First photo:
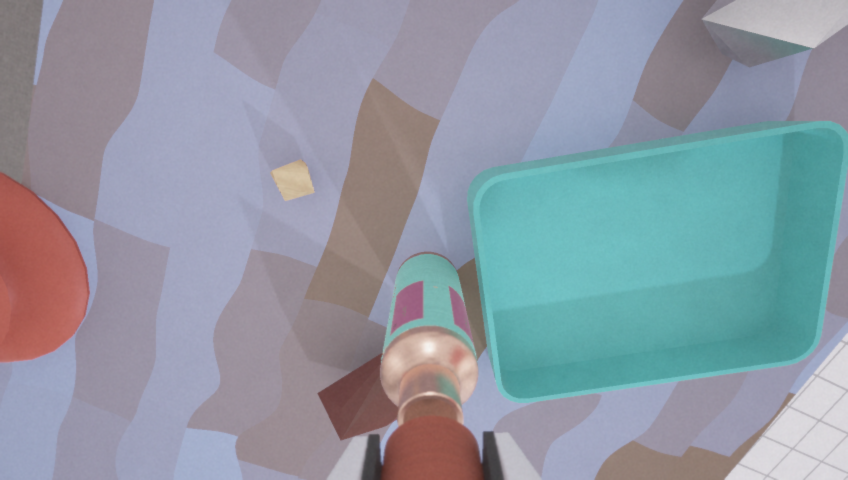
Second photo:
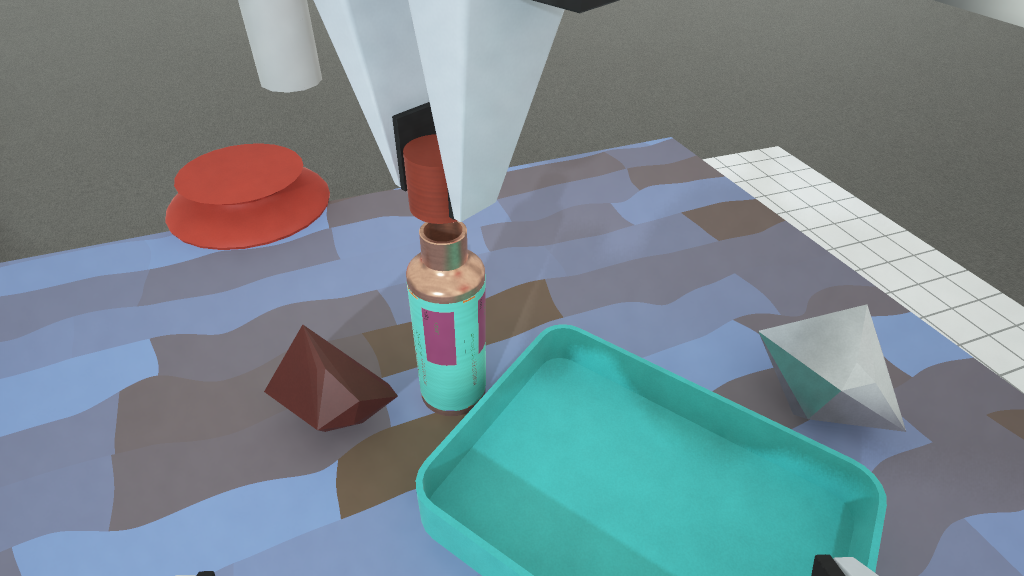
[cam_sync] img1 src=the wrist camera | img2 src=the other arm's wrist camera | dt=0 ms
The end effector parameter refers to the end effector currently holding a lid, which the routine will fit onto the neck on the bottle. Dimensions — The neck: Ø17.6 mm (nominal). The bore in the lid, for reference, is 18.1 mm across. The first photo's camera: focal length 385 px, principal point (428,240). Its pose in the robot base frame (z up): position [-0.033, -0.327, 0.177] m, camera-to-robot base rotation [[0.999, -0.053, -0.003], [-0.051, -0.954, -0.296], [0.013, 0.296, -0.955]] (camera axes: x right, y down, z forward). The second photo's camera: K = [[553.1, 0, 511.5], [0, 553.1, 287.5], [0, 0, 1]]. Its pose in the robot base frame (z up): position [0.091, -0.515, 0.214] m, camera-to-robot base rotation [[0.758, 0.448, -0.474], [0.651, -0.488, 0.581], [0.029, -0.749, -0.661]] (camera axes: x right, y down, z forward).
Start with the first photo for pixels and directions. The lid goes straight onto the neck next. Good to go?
Yes. It's lined up and straight, so guide it straight on.
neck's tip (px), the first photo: (430,421)
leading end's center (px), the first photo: (431,453)
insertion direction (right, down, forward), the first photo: [-0.01, -0.30, 0.96]
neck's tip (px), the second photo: (443,229)
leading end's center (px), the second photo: (441,206)
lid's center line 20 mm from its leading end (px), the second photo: (438,155)
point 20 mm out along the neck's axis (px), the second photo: (439,182)
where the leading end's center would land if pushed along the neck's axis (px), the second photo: (443,230)
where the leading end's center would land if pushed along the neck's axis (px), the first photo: (430,421)

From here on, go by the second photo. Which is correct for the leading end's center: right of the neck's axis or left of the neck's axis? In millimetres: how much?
right, 0.1 mm
